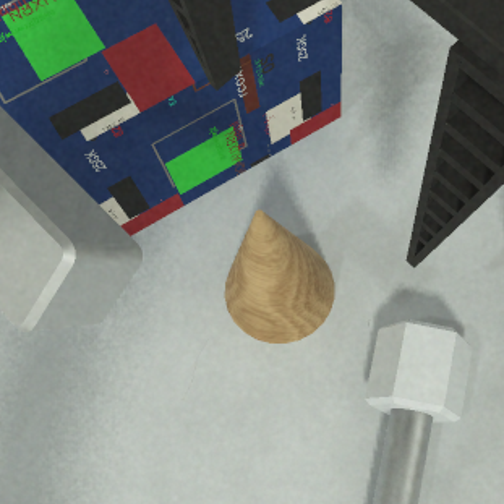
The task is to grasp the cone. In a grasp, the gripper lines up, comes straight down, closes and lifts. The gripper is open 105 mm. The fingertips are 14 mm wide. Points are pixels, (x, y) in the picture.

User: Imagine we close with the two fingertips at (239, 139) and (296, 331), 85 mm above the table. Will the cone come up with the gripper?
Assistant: Yes
